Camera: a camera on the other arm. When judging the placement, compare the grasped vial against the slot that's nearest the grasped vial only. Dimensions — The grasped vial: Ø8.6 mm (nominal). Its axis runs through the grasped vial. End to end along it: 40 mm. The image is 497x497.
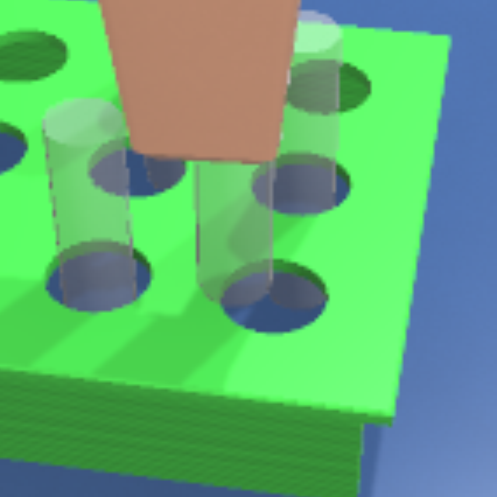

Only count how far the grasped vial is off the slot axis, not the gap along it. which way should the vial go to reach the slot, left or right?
right
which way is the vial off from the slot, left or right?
left
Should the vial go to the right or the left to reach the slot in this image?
The right
